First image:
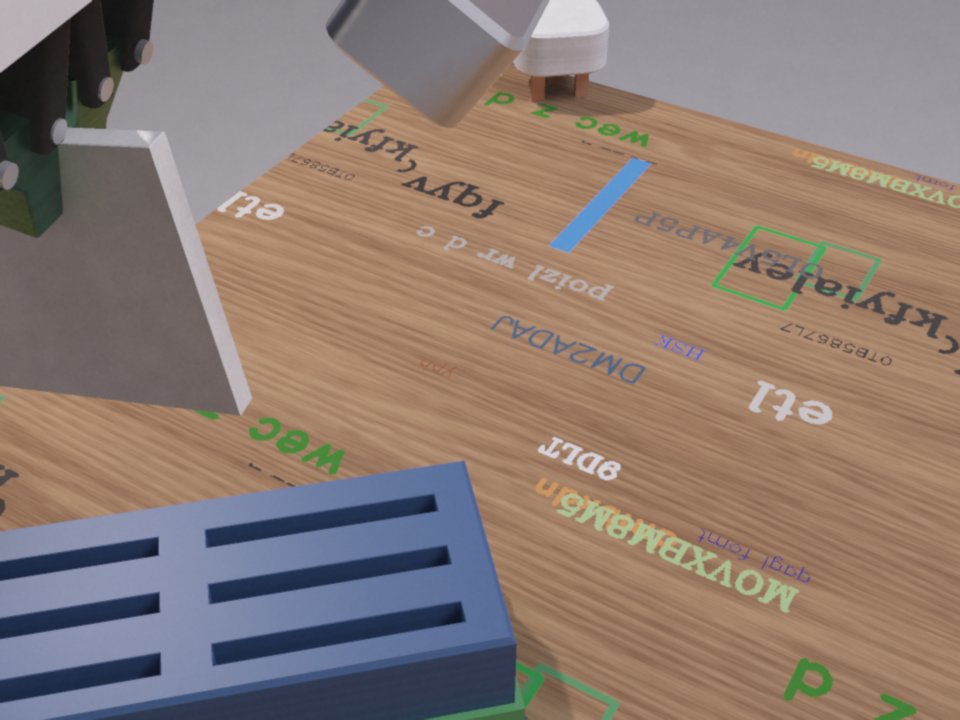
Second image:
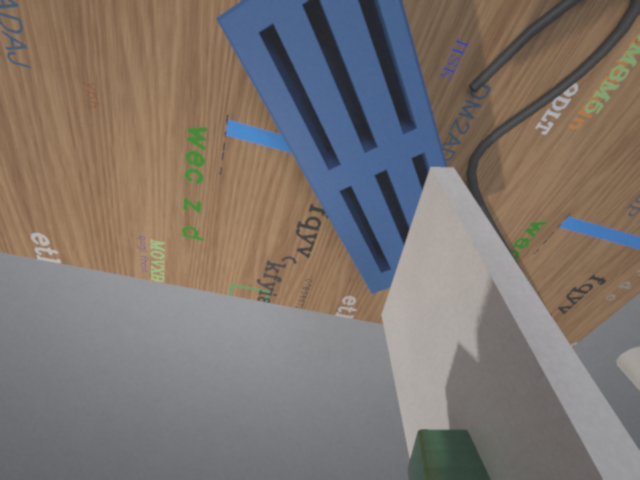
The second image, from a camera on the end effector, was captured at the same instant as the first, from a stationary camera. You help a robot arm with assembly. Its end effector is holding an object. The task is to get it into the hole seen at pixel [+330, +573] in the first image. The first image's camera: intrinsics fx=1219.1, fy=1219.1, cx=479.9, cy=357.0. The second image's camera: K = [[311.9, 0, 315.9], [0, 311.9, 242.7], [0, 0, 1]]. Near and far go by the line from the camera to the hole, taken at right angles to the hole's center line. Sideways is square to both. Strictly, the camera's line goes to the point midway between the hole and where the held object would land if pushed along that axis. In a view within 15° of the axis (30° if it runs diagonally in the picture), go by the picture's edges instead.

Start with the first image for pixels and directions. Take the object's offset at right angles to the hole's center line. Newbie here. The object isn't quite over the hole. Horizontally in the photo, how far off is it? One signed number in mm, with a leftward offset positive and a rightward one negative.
+39.7 mm
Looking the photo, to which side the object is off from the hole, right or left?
Left
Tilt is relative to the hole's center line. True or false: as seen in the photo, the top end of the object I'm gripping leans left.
True
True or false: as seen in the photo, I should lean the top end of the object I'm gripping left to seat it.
False
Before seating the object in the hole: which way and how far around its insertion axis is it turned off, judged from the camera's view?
clockwise 29°
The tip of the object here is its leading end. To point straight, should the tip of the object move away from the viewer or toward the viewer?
away
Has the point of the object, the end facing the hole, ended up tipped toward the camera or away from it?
Toward the camera
